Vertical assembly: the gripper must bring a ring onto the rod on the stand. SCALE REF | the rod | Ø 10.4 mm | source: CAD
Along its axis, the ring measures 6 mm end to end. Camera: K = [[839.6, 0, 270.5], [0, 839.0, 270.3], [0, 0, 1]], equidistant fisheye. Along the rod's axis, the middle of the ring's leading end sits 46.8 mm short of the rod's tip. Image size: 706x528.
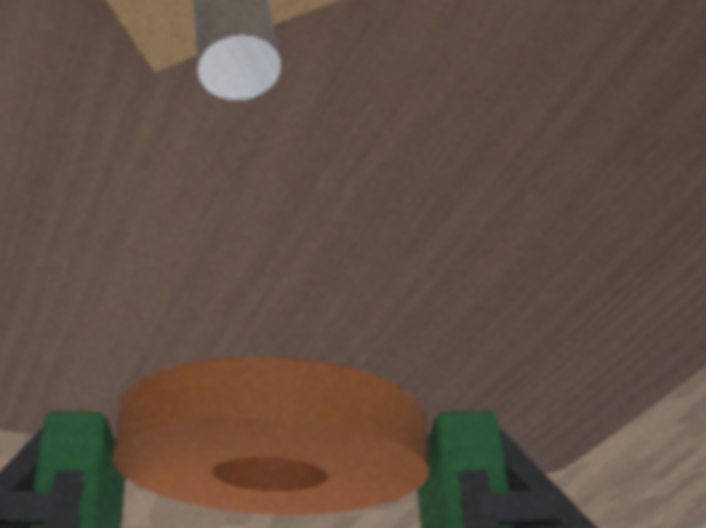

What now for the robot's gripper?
Tilt the ring's tail end 9.4 deg to the right and 5.6 deg nearer to the camera, pivoting on its leading end. Shift the ring 1.5 mm to the right and 4.9 mm nearer to the camera. Then push it straight on.
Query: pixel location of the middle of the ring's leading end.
(272, 421)
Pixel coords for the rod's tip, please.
(239, 68)
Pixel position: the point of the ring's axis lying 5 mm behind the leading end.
(270, 470)
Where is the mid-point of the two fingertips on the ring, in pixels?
(271, 444)
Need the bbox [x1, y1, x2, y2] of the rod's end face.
[198, 35, 280, 99]
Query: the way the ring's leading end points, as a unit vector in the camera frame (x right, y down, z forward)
[0.05, -0.85, 0.52]
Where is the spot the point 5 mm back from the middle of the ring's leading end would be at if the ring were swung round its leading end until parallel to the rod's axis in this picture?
(278, 468)
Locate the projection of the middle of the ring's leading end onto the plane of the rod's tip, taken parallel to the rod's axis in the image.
(231, 98)
